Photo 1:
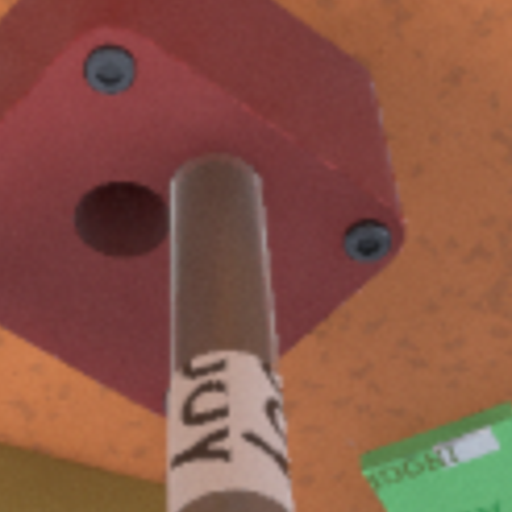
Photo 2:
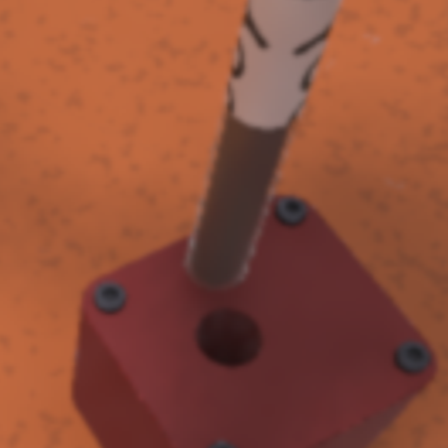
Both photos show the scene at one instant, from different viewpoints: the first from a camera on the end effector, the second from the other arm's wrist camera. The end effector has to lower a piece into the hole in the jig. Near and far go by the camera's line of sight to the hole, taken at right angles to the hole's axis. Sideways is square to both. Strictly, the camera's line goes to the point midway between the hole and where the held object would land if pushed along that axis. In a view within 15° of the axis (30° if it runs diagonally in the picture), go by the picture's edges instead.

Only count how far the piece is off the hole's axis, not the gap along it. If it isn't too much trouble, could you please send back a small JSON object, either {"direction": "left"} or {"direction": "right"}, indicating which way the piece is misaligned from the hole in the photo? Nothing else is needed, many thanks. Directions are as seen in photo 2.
{"direction": "left"}

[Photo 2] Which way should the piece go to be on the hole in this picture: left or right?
right

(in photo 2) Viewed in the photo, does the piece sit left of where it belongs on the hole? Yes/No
Yes

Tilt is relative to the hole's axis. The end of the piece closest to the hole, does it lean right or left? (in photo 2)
It leans right.

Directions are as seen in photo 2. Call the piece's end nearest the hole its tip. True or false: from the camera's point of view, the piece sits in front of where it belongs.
False
